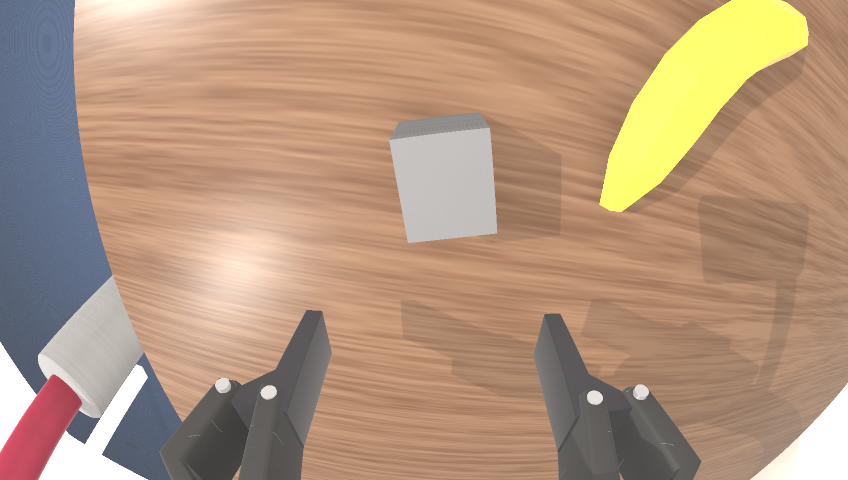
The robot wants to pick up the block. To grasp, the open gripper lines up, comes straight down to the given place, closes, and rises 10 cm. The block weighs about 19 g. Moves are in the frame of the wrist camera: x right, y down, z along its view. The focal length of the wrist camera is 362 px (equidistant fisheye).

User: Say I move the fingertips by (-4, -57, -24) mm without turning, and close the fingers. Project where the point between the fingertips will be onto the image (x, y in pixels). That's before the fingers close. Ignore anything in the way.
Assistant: (420, 159)

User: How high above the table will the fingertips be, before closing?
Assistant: 21 mm

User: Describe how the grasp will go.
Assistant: It's held firmly, and lifts cleanly.

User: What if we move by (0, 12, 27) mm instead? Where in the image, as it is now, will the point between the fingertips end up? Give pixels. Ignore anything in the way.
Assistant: (431, 348)

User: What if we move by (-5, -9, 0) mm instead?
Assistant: (419, 313)
